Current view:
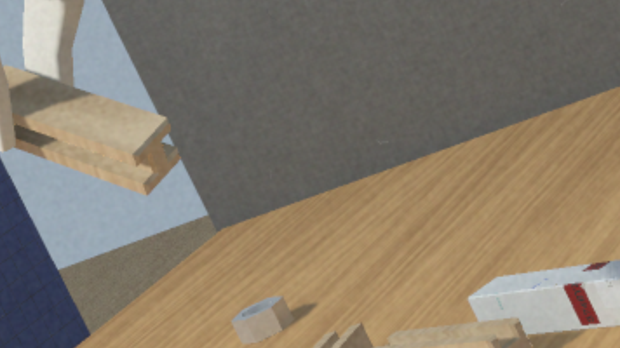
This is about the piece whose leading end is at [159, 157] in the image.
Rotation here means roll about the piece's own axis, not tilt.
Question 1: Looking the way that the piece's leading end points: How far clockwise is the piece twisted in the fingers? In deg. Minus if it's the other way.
17

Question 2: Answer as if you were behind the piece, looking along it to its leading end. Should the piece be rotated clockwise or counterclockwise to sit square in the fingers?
Counterclockwise
